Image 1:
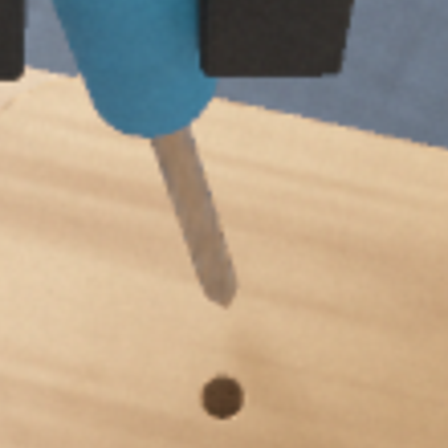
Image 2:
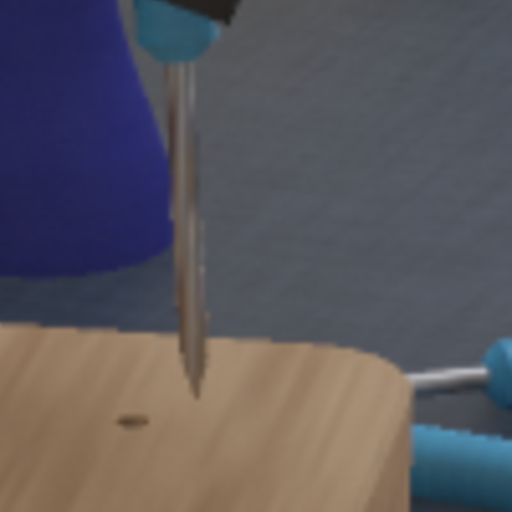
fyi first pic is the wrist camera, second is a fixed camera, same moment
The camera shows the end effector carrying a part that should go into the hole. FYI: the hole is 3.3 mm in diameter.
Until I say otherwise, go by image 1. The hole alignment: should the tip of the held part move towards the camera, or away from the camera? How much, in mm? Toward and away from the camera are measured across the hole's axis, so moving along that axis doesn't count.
towards, 6.2 mm
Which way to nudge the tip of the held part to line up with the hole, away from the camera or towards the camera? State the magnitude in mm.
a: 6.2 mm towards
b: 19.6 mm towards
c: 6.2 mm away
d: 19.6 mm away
a
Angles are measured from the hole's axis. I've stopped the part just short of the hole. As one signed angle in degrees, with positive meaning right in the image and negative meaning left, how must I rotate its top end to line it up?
8°
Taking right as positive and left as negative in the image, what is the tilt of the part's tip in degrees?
8°
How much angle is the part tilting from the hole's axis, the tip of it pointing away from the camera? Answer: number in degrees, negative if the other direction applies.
+3
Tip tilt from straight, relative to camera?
3° away from the camera.
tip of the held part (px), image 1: (226, 306)
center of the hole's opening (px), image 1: (222, 396)
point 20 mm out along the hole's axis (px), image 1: (228, 275)
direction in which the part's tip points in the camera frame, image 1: [0.15, 0.53, 0.83]
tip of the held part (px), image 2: (197, 399)
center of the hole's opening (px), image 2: (132, 420)
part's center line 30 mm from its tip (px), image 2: (179, 95)
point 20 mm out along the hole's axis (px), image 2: (133, 225)
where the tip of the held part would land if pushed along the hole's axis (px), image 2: (197, 420)
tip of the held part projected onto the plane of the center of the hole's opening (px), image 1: (226, 318)
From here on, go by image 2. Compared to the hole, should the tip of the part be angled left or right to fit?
Left.
